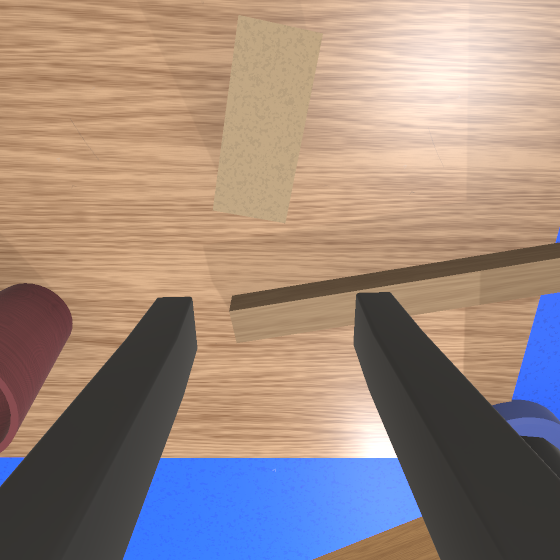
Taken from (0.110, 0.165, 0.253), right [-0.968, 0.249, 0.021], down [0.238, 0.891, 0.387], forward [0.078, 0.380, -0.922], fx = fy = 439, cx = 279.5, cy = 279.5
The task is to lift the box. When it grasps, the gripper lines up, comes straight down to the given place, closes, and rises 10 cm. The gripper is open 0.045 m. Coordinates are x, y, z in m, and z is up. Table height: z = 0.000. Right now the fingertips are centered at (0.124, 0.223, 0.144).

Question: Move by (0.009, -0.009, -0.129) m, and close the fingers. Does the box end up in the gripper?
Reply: Yes

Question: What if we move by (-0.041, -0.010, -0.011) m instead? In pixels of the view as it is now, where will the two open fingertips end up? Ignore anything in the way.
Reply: (326, 241) and (481, 238)

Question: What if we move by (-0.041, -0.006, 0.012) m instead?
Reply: (341, 288) and (523, 284)
